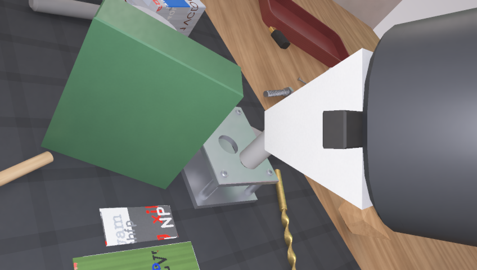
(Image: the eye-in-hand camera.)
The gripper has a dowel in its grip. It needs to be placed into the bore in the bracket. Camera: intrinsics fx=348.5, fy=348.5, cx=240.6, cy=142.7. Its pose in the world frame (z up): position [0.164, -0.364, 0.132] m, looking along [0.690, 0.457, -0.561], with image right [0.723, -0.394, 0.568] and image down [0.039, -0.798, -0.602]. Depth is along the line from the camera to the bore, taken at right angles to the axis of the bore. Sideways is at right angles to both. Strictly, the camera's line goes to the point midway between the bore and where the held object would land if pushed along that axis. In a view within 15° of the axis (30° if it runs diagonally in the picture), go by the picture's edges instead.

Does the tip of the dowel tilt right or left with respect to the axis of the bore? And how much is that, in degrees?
left, 2°

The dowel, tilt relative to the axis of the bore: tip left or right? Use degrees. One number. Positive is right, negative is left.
-2

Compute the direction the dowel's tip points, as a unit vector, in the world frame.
[0.00, 0.04, -1.00]

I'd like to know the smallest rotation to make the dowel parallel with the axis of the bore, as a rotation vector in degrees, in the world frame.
[-2, 0, 0]

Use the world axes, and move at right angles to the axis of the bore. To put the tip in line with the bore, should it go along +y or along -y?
+y

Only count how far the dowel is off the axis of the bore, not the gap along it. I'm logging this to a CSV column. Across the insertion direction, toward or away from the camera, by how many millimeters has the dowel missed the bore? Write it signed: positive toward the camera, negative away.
24
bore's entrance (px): [228, 144]
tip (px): [245, 162]
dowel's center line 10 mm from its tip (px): [258, 150]
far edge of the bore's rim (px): [233, 139]
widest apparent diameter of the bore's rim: 23 px
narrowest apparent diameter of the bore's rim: 14 px
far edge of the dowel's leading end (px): [248, 159]
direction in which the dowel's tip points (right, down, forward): [-0.58, 0.57, 0.58]
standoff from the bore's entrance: 17 mm
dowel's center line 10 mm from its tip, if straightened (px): [258, 149]
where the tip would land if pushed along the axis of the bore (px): [226, 181]
